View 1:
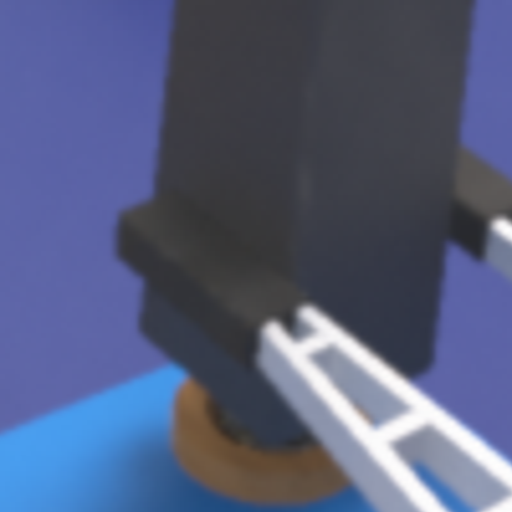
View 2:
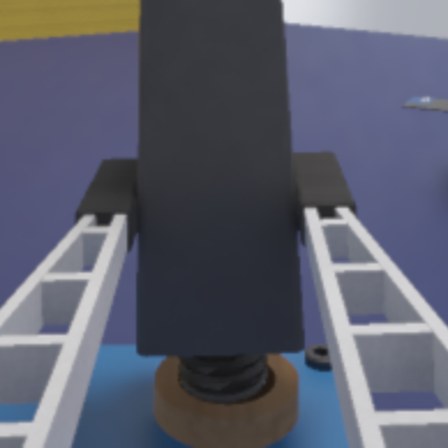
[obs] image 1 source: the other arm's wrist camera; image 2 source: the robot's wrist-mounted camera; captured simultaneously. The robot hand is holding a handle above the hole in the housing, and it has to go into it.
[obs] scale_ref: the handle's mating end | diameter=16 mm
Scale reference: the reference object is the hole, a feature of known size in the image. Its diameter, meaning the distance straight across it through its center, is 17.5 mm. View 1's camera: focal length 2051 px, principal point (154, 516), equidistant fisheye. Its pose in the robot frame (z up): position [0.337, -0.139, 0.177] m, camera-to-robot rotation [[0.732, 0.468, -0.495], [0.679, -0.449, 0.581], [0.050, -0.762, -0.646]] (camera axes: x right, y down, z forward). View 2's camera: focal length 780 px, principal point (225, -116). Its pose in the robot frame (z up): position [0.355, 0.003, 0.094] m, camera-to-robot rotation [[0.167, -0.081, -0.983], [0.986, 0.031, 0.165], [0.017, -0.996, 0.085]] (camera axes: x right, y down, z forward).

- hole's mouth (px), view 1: (273, 411)
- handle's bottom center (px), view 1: (277, 415)
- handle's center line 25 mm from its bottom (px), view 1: (295, 258)
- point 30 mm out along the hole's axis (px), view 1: (294, 211)
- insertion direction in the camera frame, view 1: [-0.05, 0.76, 0.65]
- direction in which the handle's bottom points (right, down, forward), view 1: [-0.05, 0.71, 0.70]
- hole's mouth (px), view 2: (226, 376)
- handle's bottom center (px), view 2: (223, 377)
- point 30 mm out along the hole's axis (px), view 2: (229, 201)
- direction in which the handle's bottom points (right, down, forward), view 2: [0.03, 1.00, -0.03]
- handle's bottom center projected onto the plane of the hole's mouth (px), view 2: (223, 381)
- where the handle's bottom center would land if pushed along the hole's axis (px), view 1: (277, 418)

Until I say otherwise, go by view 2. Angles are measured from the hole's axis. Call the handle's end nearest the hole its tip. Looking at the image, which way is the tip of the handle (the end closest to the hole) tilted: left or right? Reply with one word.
right

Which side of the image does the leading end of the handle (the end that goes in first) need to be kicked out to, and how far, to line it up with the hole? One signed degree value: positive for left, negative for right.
3°

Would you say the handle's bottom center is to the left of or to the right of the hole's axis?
left

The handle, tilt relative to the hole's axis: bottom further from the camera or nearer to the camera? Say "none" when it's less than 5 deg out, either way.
none

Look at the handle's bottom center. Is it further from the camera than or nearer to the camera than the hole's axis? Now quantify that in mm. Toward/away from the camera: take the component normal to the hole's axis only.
2 mm nearer
